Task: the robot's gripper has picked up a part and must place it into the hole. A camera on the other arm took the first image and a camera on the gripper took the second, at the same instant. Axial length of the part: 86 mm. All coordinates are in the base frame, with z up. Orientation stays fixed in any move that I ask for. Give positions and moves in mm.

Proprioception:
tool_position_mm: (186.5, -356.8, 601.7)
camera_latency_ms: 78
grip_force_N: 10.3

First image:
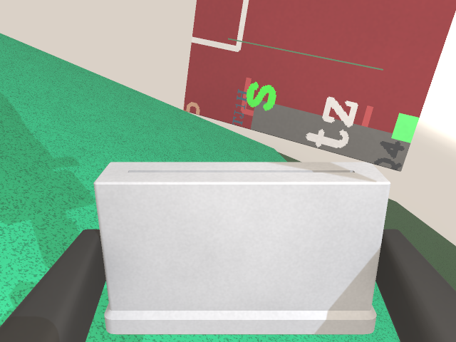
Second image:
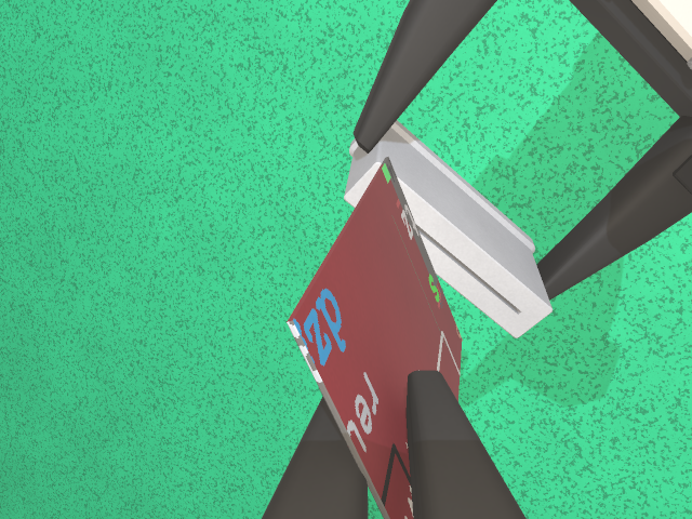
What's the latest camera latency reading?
78 ms

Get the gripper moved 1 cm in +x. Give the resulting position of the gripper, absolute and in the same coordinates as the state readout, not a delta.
(196.5, -356.8, 601.7)
